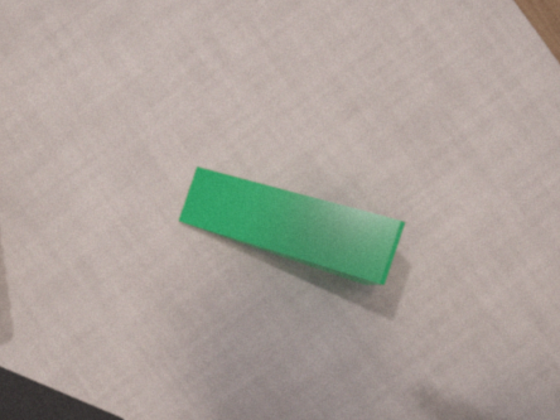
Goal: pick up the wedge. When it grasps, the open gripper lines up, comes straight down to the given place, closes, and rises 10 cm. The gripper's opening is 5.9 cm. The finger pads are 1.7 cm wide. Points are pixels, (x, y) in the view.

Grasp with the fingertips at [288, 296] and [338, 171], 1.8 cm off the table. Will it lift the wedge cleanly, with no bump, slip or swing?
Yes
